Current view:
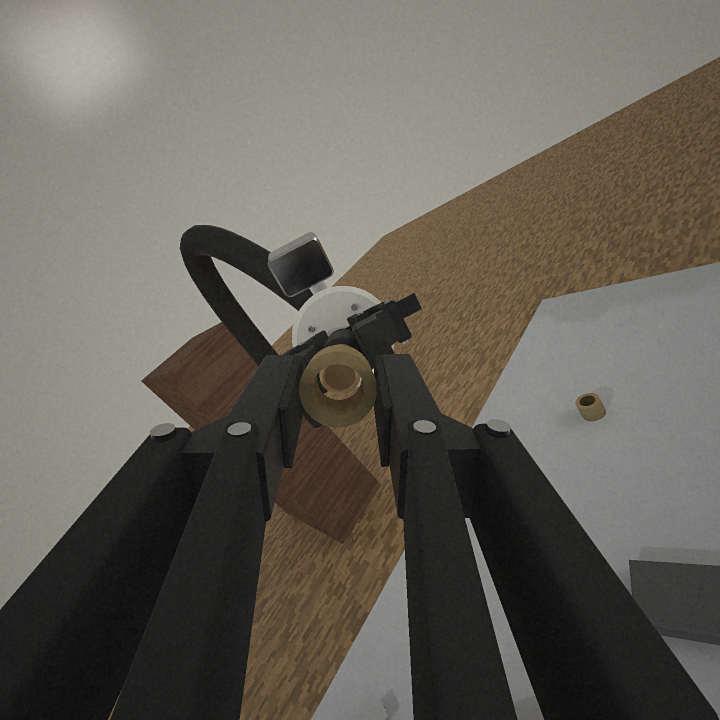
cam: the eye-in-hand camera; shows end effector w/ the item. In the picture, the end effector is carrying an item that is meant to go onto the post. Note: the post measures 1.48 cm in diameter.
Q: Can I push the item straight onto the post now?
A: Yes. It's lined up and straight, so push it straight on.
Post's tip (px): (339, 375)
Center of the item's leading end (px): (339, 378)
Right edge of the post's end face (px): (355, 375)
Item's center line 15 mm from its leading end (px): (338, 387)
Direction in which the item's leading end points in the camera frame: [-0.04, -0.14, 0.99]
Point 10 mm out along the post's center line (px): (339, 380)
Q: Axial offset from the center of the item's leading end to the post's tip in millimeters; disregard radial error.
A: Hard to tell when looking along the axis: roughly 0 to 15 mm. A side view would help.
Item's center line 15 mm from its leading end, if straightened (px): (337, 387)
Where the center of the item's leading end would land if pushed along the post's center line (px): (339, 375)
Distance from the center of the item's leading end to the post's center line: 0.2 mm
